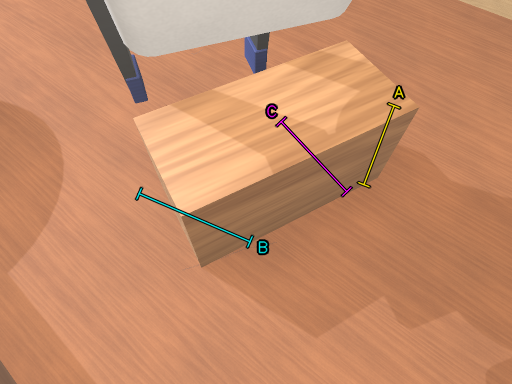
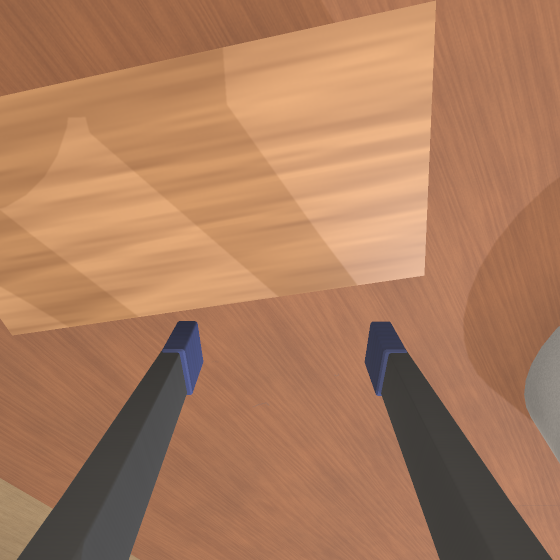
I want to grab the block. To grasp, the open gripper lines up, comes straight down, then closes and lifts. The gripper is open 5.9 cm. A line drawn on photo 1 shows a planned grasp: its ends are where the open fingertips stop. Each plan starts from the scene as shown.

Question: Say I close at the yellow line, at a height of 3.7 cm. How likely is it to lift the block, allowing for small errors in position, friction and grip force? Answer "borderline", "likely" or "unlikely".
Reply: unlikely

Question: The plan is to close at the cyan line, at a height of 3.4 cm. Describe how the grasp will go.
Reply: It slips out as the fingers close.
